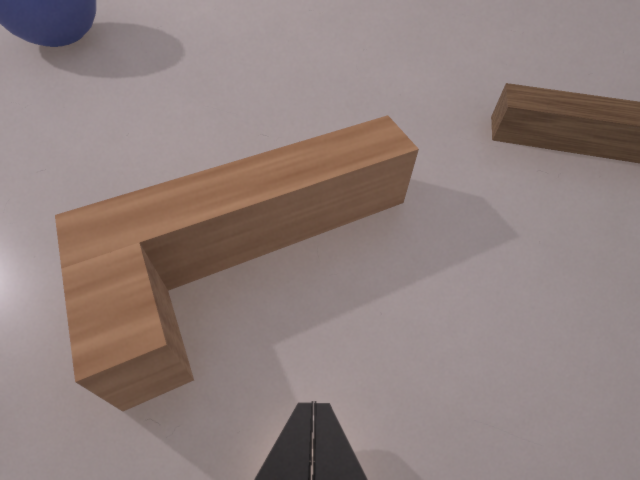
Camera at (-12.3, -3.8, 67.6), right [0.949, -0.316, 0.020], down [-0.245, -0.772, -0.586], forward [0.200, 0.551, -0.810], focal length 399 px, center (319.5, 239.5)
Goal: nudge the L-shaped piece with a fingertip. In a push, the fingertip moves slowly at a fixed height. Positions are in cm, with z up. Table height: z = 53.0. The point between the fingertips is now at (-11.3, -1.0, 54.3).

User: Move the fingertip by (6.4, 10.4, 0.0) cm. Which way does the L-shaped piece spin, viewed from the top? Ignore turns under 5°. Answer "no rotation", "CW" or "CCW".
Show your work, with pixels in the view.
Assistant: The push goes from (313, 411) to (373, 154).
In the view, it goes mostly up.
The center of mass is at (232, 230). Projected to the push's height, it's at (234, 236).
The push's line passes right of the center of mass.
Pushing up, right of the center of mass, turns it counterclockwise.
Answer: CCW
